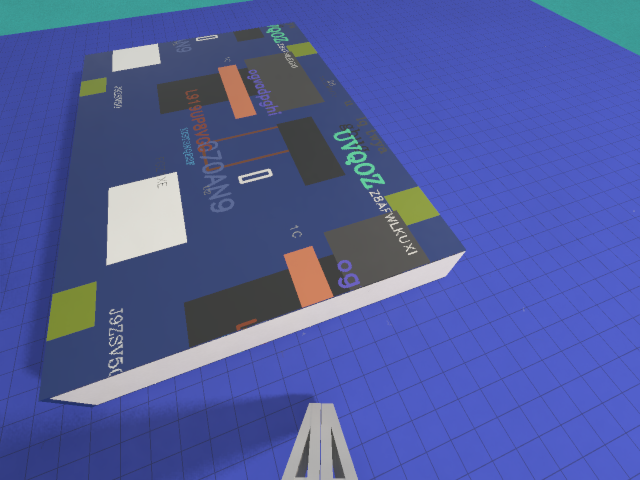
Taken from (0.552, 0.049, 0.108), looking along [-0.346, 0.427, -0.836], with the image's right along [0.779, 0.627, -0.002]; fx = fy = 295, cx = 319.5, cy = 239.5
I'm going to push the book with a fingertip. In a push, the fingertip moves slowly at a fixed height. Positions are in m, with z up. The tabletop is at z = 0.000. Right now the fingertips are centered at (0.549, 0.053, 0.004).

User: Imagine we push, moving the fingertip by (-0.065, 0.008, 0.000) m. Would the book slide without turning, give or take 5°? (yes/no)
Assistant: no

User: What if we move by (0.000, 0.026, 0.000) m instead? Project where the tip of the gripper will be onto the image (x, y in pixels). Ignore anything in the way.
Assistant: (368, 345)
